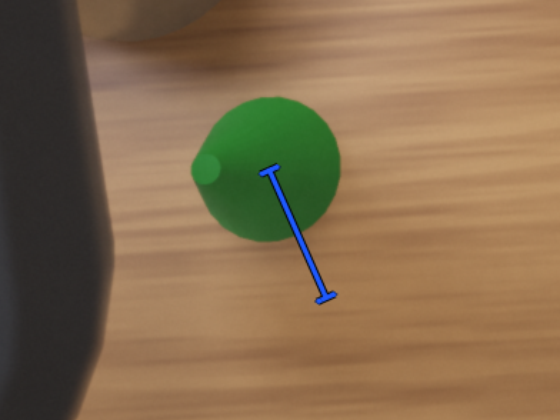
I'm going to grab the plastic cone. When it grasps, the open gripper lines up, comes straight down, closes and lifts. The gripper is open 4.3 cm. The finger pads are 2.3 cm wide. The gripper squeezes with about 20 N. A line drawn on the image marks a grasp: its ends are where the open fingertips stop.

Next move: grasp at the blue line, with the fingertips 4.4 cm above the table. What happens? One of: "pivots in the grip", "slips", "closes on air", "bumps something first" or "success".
bumps something first
